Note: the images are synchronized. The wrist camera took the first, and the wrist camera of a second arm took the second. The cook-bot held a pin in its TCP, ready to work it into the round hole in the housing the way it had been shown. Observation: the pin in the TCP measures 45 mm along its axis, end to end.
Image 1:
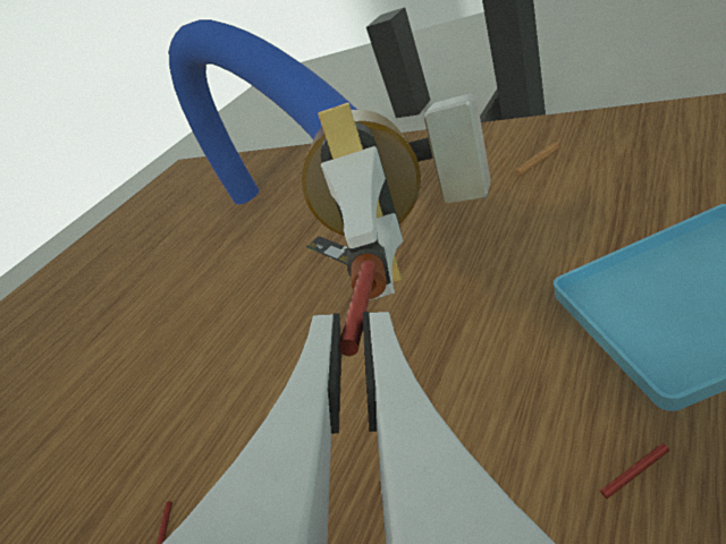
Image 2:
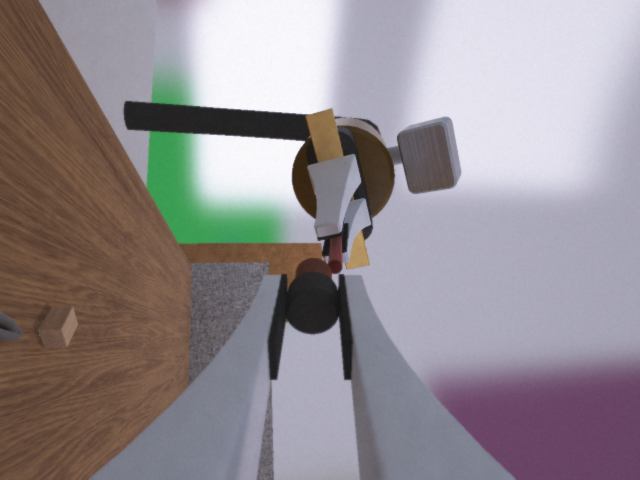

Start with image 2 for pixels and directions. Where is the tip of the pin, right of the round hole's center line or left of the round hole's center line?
Right
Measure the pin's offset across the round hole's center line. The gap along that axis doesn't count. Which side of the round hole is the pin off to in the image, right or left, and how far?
Right, 7 mm
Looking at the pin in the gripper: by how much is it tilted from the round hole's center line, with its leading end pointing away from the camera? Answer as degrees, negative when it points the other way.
-8
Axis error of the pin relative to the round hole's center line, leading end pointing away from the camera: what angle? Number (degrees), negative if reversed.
-8
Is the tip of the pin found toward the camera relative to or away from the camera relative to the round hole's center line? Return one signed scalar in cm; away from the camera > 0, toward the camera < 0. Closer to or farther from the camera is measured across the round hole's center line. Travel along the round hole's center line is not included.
-0.2
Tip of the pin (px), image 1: [368, 267]
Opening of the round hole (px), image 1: [369, 284]
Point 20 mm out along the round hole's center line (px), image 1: [371, 316]
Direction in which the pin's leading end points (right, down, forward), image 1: [0.12, -0.44, 0.89]
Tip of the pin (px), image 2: [335, 267]
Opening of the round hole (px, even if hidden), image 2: [313, 273]
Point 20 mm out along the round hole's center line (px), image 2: [314, 250]
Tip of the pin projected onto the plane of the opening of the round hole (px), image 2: [335, 268]
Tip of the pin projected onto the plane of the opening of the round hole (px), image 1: [368, 265]
